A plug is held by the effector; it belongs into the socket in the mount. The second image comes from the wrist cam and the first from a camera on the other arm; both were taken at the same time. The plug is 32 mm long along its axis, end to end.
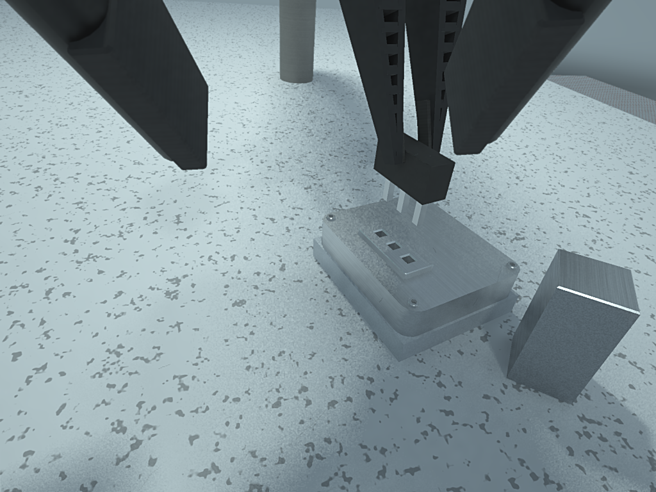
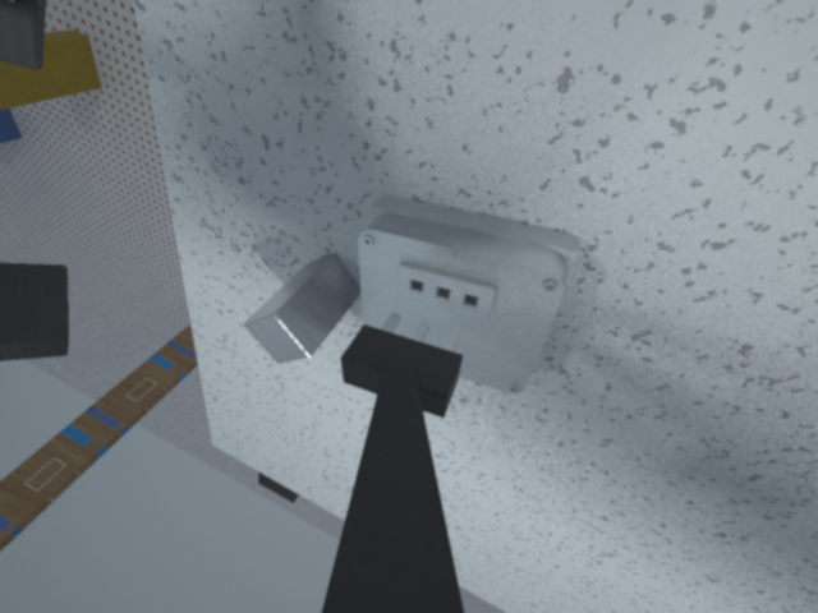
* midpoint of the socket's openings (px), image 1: (394, 245)
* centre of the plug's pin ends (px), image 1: (401, 210)
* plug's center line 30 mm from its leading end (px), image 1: (413, 152)
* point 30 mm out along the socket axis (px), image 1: (404, 194)
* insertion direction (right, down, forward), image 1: [-0.07, 0.80, 0.59]
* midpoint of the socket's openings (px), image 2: (443, 293)
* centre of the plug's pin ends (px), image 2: (425, 325)
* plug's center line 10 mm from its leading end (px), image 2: (415, 342)
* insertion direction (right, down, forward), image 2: [0.37, -0.61, 0.71]
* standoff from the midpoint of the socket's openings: 21 mm
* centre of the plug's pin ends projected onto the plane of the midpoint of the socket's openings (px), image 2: (441, 292)
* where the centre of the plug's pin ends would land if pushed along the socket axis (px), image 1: (394, 245)

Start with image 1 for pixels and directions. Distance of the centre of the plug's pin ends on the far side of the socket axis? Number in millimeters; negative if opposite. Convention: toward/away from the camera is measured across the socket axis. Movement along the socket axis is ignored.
-1

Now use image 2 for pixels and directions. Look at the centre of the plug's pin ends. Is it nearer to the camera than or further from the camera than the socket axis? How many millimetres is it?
0 mm
